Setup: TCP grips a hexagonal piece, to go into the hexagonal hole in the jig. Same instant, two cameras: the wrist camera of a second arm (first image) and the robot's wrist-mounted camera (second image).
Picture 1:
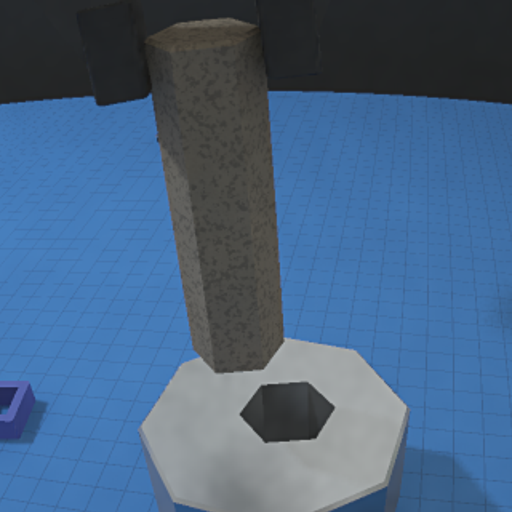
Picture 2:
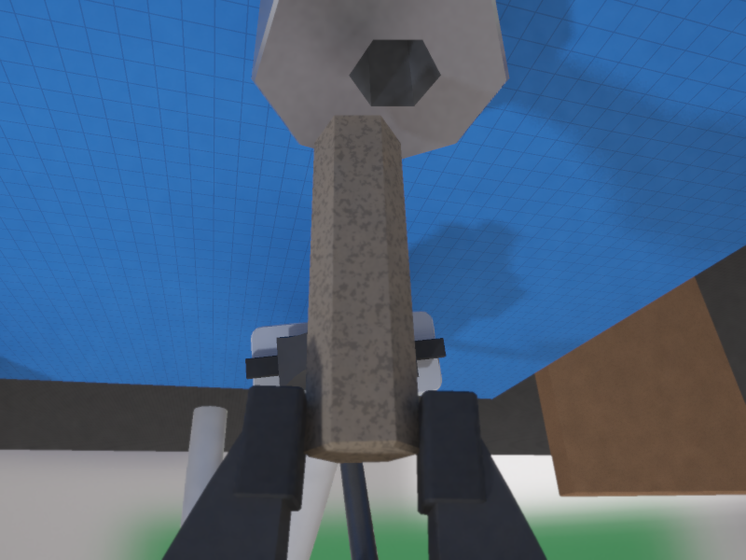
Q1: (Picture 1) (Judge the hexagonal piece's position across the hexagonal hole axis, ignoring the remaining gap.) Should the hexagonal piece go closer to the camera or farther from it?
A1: Farther
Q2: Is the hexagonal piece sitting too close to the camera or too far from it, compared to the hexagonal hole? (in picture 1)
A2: Too close
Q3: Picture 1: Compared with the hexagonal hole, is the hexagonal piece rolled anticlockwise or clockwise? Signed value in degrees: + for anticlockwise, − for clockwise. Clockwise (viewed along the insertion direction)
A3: 0
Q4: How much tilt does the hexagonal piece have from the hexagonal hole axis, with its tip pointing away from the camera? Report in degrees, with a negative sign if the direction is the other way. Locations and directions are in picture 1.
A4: 1
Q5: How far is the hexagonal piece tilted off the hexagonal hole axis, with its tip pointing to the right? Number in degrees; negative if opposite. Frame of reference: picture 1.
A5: 1
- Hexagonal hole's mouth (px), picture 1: (287, 410)
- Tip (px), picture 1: (238, 348)
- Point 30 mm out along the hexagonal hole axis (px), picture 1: (283, 326)
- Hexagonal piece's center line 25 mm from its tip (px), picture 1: (229, 268)
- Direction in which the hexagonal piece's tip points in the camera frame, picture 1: [0.08, 0.70, 0.71]
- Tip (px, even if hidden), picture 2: (357, 140)
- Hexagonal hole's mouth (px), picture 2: (395, 75)
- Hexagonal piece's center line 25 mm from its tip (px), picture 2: (358, 215)
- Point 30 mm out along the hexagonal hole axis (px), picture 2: (401, 150)
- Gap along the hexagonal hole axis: 25.0 mm
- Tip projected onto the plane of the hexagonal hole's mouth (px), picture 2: (355, 78)
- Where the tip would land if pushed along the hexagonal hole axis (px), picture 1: (246, 416)
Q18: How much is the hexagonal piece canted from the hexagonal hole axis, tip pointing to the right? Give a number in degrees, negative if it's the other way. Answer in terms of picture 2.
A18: 1
